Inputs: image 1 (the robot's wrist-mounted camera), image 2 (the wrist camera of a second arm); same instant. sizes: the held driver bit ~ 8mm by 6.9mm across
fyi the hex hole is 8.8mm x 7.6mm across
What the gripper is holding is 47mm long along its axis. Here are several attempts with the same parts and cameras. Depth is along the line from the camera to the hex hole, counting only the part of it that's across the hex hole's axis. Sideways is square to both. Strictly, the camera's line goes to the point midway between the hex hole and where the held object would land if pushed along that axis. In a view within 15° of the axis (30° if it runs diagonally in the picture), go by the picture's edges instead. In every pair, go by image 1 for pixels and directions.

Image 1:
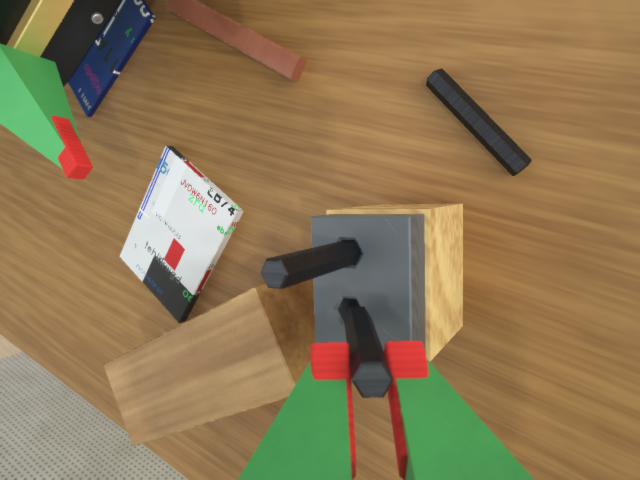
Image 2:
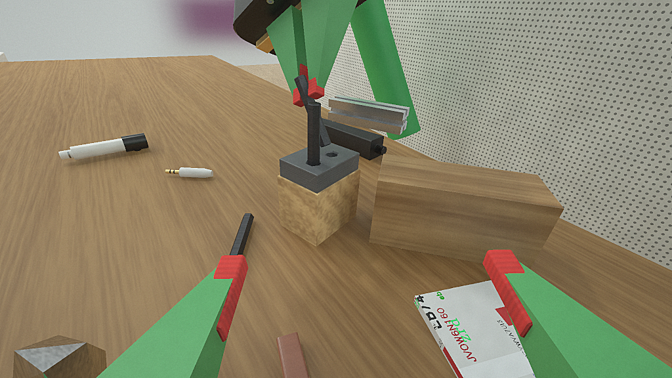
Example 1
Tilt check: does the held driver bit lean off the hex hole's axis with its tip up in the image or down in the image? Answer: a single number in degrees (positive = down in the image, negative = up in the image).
-14
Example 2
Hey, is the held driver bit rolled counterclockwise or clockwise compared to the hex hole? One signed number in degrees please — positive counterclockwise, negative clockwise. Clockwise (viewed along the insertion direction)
0
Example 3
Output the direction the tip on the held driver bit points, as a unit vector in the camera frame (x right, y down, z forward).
[0.02, -0.08, 1.00]
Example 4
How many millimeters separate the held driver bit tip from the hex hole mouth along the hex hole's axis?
4 mm

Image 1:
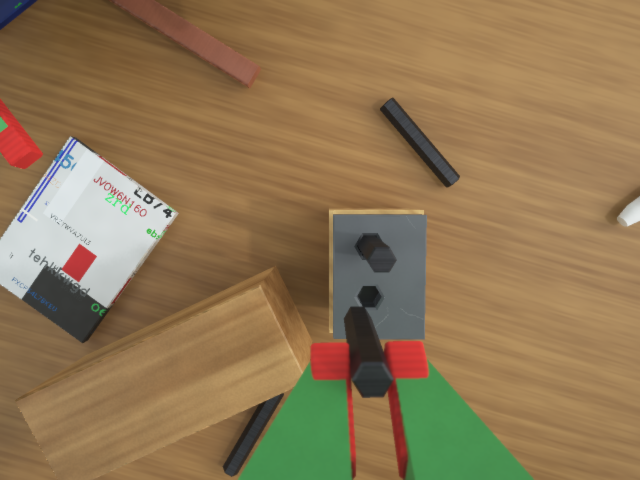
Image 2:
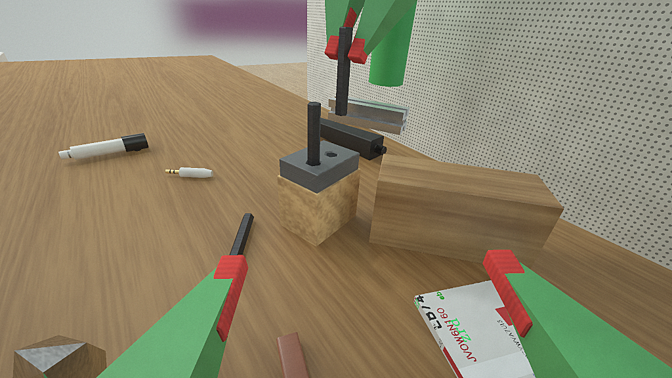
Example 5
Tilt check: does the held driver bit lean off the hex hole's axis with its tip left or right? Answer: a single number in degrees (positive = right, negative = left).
0
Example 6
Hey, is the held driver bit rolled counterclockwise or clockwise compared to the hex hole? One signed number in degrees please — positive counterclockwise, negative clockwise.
1
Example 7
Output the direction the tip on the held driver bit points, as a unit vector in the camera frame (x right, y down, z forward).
[0.02, -0.08, 1.00]
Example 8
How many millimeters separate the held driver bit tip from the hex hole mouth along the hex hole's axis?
28 mm

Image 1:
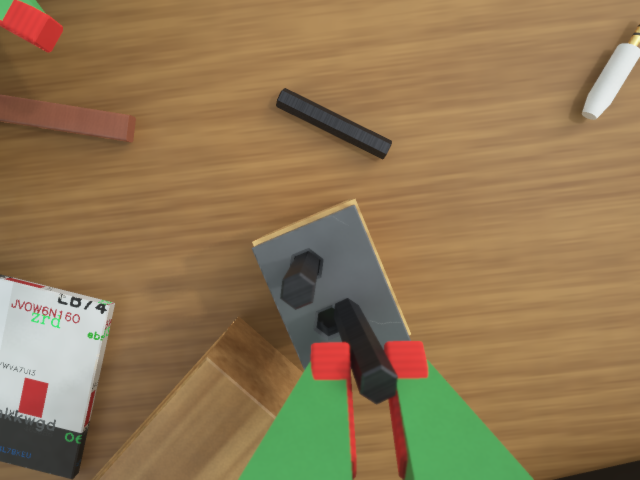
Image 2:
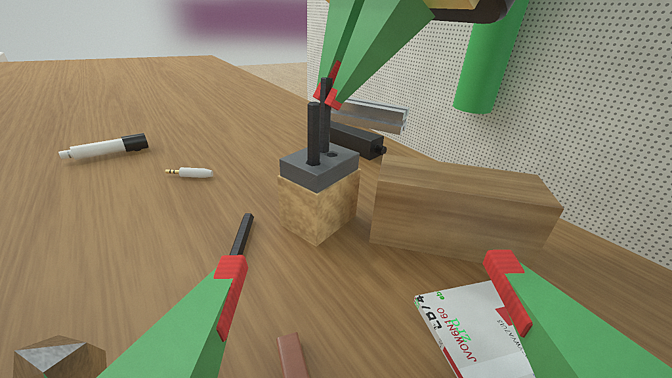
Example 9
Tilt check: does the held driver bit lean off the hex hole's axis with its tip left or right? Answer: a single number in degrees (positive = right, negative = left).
-6
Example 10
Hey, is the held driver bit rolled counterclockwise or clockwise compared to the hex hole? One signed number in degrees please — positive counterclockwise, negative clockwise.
2
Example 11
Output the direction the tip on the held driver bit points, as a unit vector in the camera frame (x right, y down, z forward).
[-0.08, -0.15, 0.99]
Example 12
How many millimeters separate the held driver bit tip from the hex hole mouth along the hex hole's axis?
1 mm

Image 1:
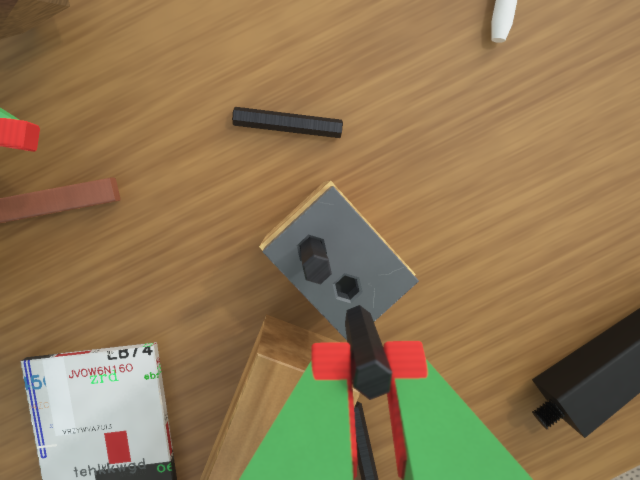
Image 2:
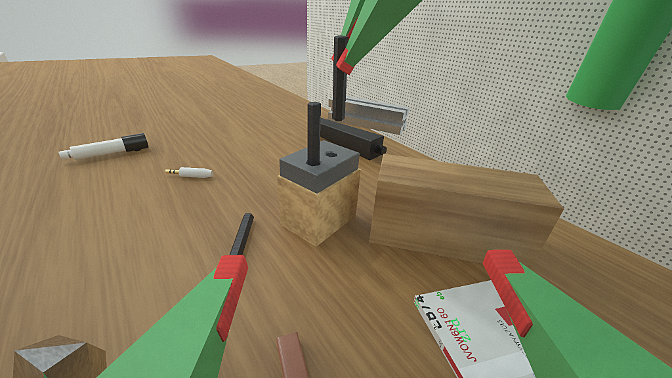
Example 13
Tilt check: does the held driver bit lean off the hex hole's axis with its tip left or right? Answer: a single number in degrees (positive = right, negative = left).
4
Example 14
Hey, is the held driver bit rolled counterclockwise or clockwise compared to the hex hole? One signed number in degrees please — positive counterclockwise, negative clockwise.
-20
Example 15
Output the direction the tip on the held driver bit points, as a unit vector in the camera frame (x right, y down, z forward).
[0.02, -0.08, 1.00]
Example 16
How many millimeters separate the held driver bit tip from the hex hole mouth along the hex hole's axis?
24 mm

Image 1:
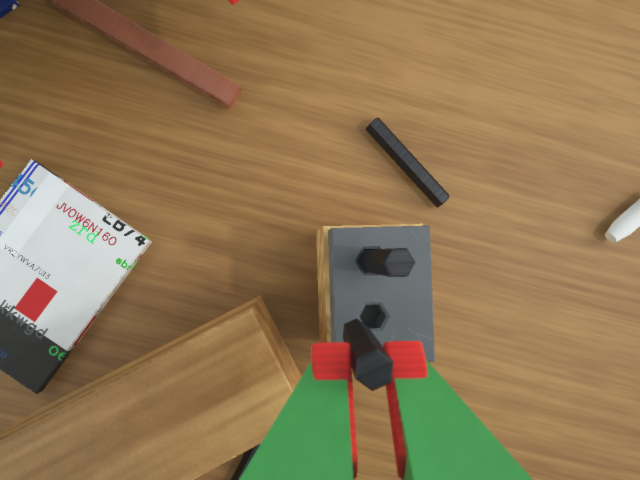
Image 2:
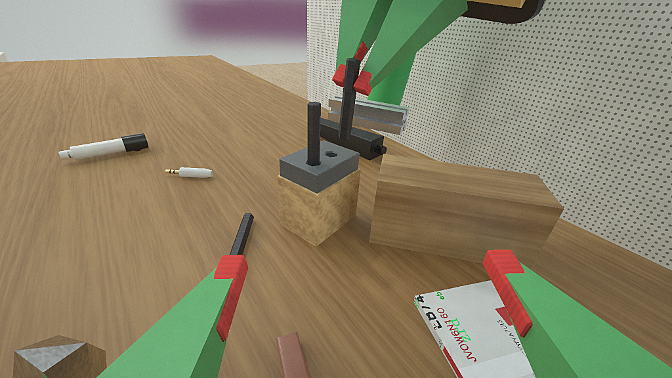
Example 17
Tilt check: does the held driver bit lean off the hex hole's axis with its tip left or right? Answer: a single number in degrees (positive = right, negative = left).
4
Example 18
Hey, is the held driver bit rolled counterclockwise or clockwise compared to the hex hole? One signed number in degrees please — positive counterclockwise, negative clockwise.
22
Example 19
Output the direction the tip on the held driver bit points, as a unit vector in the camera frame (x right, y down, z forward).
[0.00, 0.04, 1.00]
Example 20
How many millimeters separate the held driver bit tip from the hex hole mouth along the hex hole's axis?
13 mm

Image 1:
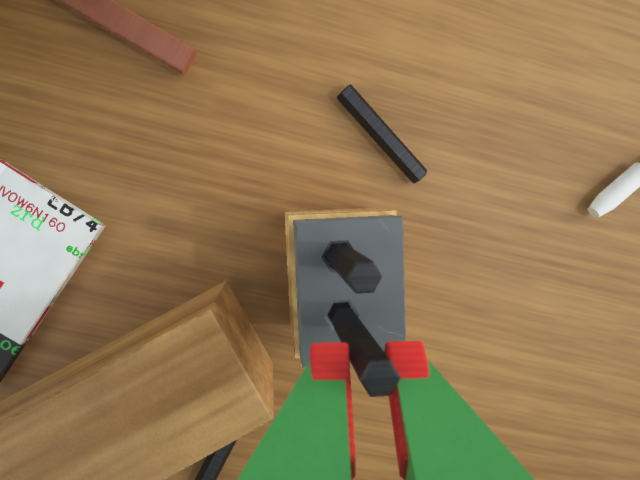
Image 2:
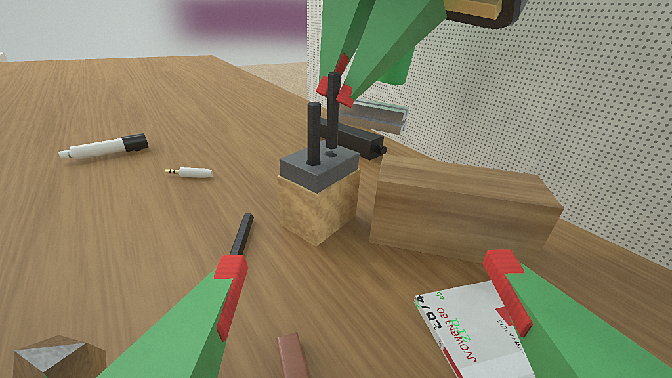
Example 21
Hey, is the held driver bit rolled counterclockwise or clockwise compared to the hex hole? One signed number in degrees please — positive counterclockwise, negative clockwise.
-1
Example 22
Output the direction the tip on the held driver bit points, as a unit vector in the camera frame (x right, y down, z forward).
[-0.09, -0.07, 0.99]
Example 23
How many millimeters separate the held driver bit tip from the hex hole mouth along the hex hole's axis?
5 mm
